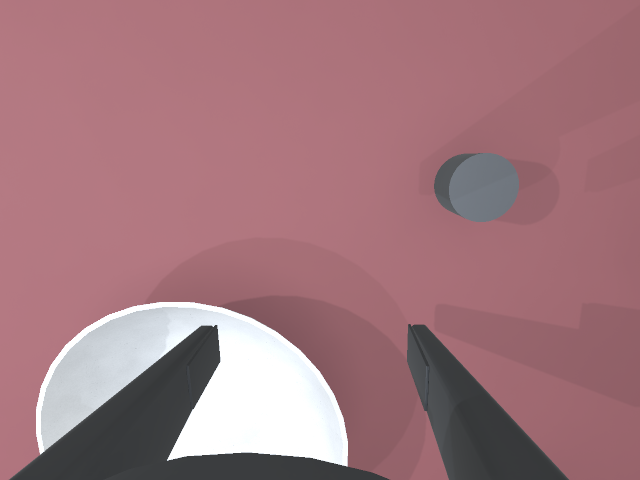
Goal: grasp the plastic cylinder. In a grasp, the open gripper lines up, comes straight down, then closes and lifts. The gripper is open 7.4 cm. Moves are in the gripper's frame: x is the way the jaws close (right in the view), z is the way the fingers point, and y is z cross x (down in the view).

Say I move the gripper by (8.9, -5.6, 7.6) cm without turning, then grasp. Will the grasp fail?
No.

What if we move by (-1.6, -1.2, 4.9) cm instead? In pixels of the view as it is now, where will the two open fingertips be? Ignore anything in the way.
(215, 276) and (358, 275)

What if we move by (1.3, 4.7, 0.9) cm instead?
(262, 430) and (430, 431)
